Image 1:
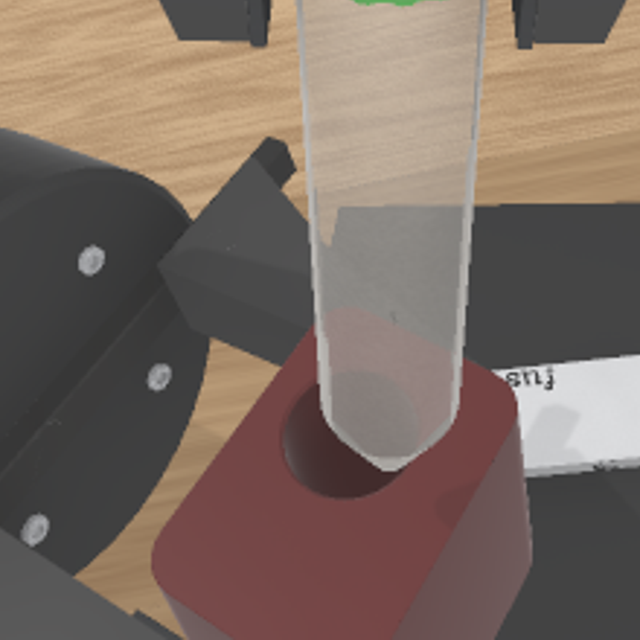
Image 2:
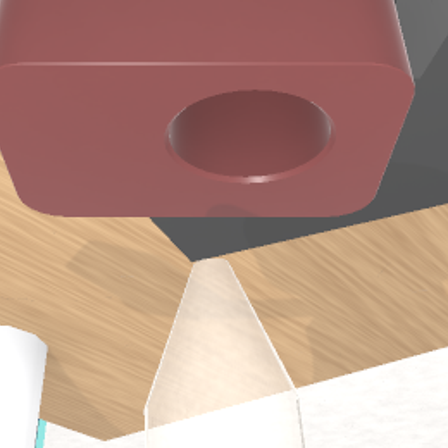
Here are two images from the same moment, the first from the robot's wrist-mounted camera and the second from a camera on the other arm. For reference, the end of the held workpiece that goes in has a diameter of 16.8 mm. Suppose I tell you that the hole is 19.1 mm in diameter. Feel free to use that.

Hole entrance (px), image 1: x=350, y=430
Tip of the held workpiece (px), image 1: x=389, y=456
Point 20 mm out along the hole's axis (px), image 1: x=328, y=349
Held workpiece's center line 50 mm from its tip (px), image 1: x=390, y=205
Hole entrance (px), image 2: x=249, y=140
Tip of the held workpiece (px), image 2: x=211, y=263
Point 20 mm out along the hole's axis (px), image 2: x=259, y=311
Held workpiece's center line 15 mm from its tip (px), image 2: x=221, y=402
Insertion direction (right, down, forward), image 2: [0.00, -0.76, 0.65]
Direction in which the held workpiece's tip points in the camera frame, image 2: [-0.07, -0.82, 0.57]
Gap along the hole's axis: 1.0 cm
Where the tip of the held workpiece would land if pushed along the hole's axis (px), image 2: x=209, y=186
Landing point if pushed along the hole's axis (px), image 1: x=398, y=495
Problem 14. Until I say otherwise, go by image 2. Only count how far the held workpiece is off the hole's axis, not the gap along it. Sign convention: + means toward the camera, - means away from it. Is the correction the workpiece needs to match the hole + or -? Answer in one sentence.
The correction is +.
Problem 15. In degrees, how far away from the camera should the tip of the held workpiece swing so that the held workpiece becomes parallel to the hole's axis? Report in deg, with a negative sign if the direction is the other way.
6
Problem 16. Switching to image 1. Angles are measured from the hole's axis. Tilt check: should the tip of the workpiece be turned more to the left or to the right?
right
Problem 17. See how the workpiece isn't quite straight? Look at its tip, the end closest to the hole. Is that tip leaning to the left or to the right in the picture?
Left
